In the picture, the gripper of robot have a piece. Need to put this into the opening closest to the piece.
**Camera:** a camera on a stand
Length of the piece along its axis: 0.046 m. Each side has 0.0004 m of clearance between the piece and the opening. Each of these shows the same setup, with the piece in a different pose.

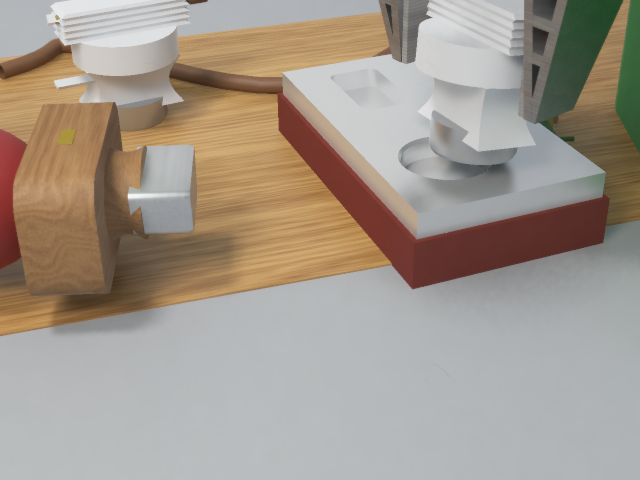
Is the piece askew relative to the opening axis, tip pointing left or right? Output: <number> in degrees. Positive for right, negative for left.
-3

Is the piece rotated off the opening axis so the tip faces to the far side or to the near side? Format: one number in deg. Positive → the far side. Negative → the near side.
-7

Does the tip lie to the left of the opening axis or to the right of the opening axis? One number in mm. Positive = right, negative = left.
8

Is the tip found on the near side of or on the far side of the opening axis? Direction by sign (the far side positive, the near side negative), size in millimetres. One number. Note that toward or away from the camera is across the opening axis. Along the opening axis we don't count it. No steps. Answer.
-3

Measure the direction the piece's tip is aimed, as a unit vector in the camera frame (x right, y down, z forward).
[-0.05, 0.90, 0.43]

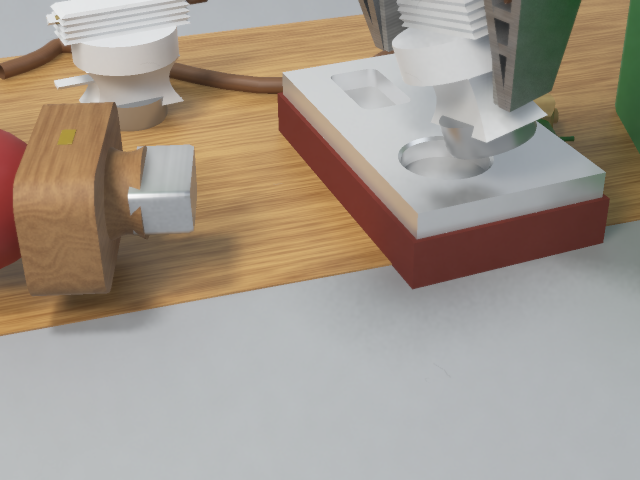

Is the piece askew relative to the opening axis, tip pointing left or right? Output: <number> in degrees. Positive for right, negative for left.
19

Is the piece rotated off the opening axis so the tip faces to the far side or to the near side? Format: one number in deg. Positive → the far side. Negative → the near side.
-7

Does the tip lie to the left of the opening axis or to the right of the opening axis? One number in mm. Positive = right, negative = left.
13

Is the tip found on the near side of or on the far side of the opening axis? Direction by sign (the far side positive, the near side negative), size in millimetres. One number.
-11

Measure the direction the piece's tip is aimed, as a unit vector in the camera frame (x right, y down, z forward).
[0.32, 0.88, 0.36]

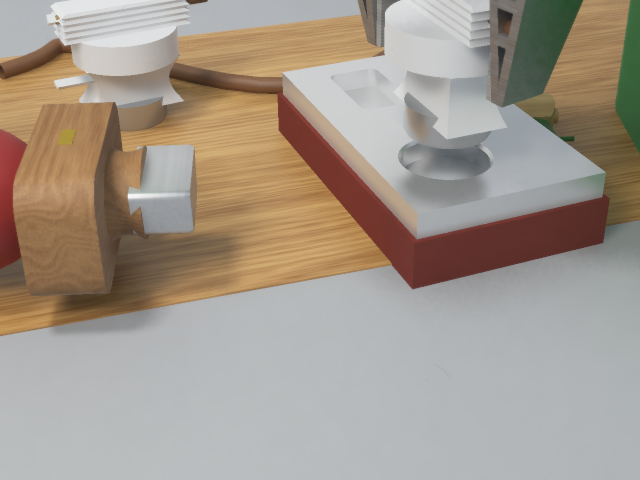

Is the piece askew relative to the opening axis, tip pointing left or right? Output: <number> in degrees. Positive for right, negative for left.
0

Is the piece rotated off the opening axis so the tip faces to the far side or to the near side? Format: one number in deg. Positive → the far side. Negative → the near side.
0

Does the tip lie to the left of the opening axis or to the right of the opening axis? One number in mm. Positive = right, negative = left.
0

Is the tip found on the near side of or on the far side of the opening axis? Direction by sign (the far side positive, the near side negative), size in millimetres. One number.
0

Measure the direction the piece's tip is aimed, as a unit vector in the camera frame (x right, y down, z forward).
[0.01, 0.85, 0.52]

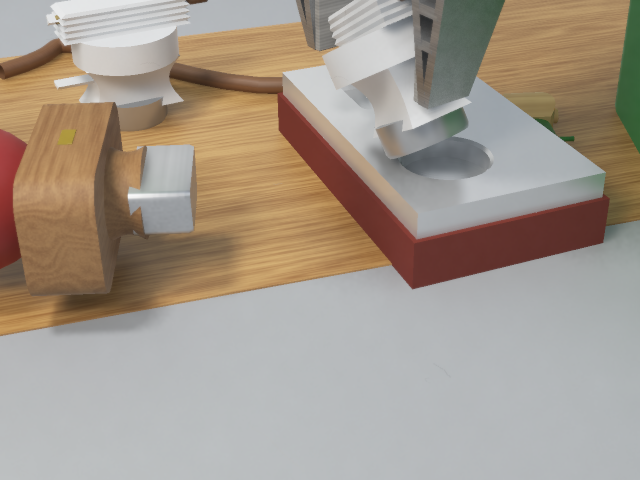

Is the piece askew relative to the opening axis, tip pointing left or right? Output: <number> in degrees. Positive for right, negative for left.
25

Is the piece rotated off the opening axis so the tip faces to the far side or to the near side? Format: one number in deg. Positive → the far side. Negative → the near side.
-21

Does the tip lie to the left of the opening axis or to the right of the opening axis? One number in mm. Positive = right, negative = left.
-5

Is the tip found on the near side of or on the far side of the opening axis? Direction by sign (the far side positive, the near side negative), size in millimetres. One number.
-4

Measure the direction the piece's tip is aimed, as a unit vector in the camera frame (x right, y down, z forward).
[0.39, 0.91, 0.12]

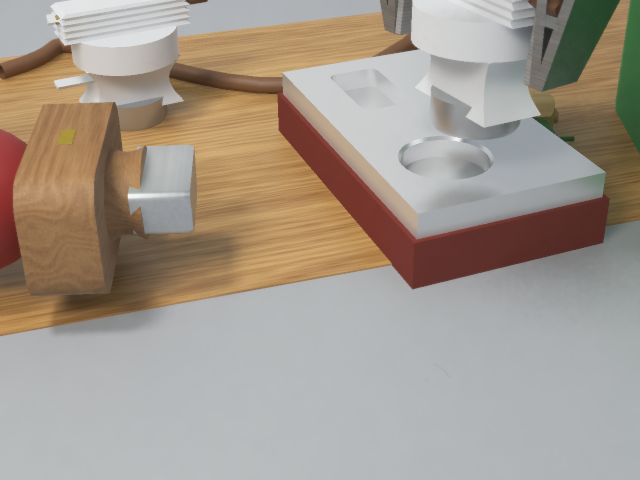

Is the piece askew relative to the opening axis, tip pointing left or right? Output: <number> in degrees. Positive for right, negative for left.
0

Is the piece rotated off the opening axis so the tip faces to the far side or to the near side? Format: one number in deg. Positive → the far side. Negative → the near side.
-3

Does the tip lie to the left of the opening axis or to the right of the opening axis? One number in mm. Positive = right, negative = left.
8

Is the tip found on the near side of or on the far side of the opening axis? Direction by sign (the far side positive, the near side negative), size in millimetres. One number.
-5

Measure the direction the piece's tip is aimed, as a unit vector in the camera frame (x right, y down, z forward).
[0.01, 0.88, 0.47]

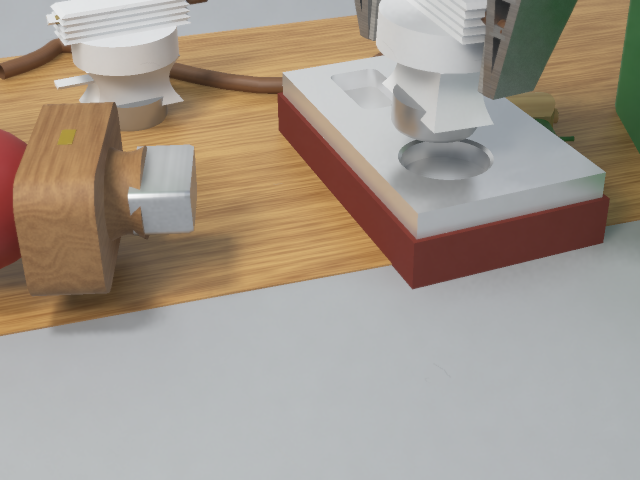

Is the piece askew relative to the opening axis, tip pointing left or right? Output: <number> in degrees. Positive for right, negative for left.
-3

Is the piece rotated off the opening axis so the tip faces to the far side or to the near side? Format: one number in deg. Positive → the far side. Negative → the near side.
1

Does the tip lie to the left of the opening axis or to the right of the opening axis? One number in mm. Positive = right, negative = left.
-4

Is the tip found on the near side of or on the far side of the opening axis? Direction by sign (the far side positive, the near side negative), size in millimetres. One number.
3

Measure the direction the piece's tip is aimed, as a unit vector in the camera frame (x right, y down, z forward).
[-0.04, 0.84, 0.54]

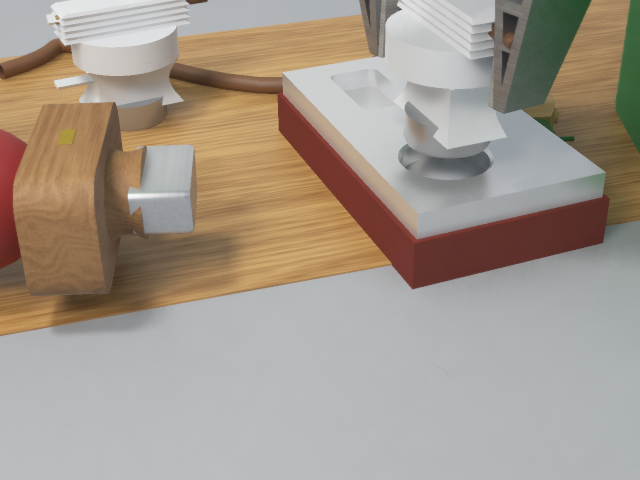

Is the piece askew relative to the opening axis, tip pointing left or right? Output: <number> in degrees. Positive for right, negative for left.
0

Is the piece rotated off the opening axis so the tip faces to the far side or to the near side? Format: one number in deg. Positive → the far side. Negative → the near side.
0

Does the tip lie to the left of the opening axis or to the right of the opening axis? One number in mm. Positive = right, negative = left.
0

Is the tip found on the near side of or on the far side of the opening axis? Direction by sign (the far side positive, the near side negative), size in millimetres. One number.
0

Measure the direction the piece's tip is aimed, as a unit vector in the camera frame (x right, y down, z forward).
[0.01, 0.85, 0.53]

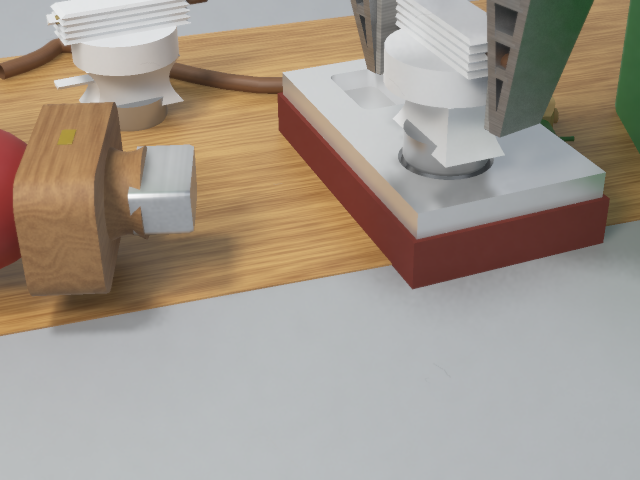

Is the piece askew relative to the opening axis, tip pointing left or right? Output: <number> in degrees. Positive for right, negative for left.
0

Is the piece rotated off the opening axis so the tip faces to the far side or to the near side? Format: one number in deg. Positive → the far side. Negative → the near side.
0

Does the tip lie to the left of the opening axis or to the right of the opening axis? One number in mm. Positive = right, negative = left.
0

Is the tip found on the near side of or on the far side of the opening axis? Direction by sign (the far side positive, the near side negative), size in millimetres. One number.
0

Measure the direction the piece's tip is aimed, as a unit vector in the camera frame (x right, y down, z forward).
[0.02, 0.85, 0.52]
